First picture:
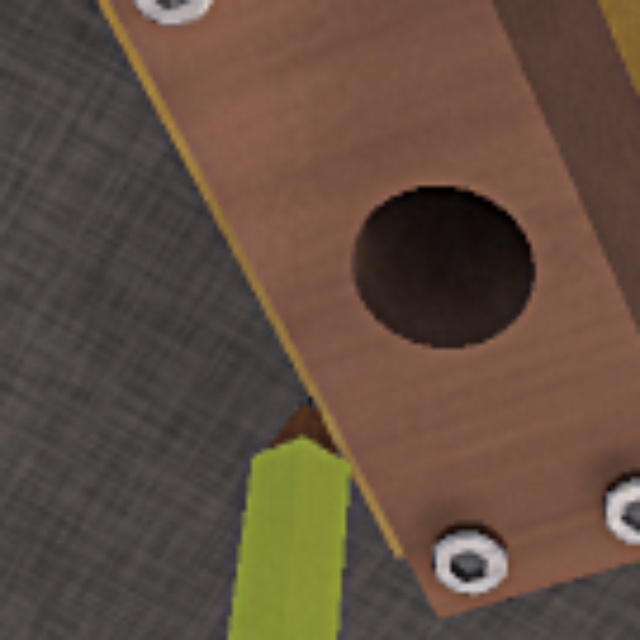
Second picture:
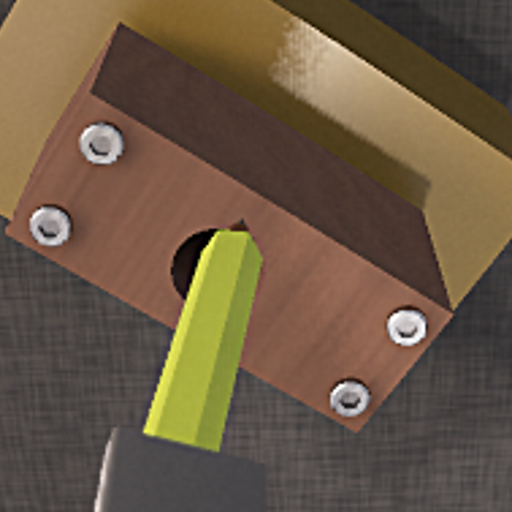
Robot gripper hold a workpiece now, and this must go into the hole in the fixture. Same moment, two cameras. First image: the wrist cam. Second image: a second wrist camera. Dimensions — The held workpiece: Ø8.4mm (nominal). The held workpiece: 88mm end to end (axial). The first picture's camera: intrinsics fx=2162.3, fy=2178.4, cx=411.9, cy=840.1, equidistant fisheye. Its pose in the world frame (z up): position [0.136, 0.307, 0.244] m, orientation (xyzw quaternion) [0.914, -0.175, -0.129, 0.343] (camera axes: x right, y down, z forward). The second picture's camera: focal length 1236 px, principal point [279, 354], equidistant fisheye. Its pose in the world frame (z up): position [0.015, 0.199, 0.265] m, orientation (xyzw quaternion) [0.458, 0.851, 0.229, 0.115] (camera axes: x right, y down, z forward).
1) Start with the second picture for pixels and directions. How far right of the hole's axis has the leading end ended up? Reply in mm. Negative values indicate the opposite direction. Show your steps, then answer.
Leading end at [241, 222], hole at [217, 271]
Gap along the axis ≈ 8.1 mm
Pushed straight in, it lands at [242, 200]
Its miss has a component of 20.9 px right
Scale that way ≈ 6.49 px/mm
Offset = 20.9 / 6.49 = 3.2 mm
Final answer: 3.2

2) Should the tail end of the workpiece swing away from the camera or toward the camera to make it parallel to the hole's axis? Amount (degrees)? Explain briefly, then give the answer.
If it were straight, the workpiece would be seen about 24° from end-on
It's seen about 25° from end-on
Its tail end leans 25 - 24 = 1° away from the camera, so its leading end points toward the camera
Final answer: Toward, 1 deg

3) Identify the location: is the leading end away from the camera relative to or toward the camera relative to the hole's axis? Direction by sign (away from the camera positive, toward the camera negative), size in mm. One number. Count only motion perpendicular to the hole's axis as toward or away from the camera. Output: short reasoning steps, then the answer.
The second picture: leading end at [241, 222], hole at [217, 271]
The first picture: leading end at [308, 399], hole at [443, 268]
Let g be the gap along the axis, d the offset away from the second picture's camera, and s the offset to the right in the second picture
s ≈ 3.2 mm
In the second picture it looks -7.4 mm out along the axis: 0.44 g + 0.9 d - 0.02 s = -7.4
In the first picture it looks 12.4 mm out along the axis: 0.47 g - 0.8 d - 0.37 s = 12.4
Solving: g = 8.2 mm, d = -12.2 mm
Final answer: -12.2

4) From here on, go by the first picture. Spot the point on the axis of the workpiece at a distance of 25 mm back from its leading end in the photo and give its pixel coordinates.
[287, 599]

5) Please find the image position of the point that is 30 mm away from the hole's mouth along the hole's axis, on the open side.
[397, 471]

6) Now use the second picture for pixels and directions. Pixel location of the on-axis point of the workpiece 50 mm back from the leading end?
[190, 407]

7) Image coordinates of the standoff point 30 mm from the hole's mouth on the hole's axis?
[211, 369]

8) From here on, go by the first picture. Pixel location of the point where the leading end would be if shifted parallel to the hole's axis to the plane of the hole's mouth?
[324, 349]
